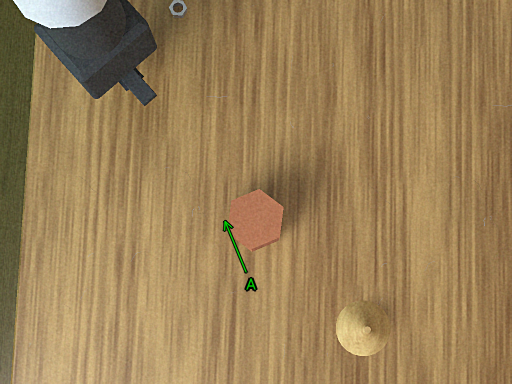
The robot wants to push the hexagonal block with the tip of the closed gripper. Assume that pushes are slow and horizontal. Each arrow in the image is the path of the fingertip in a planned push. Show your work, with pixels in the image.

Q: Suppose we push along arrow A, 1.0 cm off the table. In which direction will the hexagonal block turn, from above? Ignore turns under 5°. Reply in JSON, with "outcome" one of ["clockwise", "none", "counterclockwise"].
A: Center of mass: (255, 221)
Path: (246, 271) to (225, 221)
Looking along the push, its line passes 2.2 cm left of the center of mass.
Pushing on the left turns it clockwise.
Answer: {"outcome": "clockwise"}
